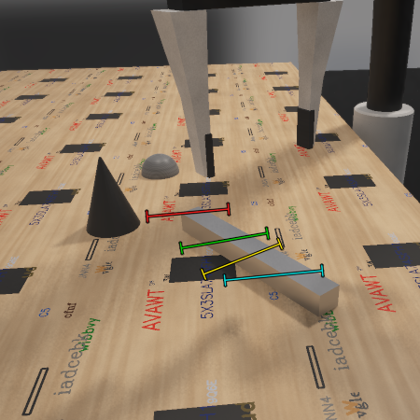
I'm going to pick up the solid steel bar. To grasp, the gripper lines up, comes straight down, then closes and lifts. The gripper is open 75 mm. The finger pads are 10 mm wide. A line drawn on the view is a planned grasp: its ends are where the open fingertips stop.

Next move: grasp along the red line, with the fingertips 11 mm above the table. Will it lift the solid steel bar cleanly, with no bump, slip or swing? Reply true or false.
false
